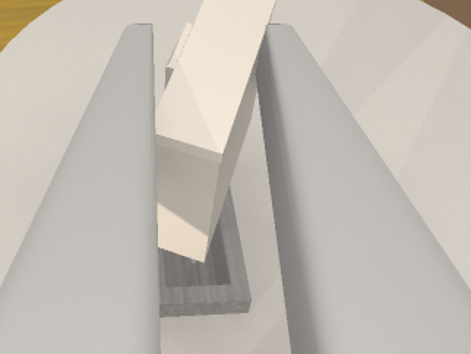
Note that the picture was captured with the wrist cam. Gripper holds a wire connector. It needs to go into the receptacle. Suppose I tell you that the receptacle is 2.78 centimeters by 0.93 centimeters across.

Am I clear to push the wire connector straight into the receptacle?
No. Swing the wire connector's back end 7 degrees farther from the camera, pivoting on its leading end. Twist it 24 degrees counterclockwise, as seen from its back end. Shift the wire connector 1.9 mm left and 3.6 mm closer to the camera. Then slide it straight in.
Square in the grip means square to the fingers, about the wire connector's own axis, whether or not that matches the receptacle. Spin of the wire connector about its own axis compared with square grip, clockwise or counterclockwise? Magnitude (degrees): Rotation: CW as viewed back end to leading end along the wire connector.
clockwise, 20 degrees
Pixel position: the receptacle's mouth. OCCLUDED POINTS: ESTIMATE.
x=187, y=204
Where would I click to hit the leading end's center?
x=202, y=178
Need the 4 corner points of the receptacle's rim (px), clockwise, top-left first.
x=150, y=136, x=205, y=134, x=231, y=284, x=165, y=287
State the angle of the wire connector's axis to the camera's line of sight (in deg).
32 degrees
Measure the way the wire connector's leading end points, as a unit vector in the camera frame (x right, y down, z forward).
[0.00, 0.66, 0.75]
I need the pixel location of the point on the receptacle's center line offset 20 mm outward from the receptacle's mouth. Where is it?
x=197, y=117
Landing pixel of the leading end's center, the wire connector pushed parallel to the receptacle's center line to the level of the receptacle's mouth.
x=201, y=187
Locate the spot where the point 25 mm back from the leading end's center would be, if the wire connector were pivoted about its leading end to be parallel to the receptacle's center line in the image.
x=218, y=61
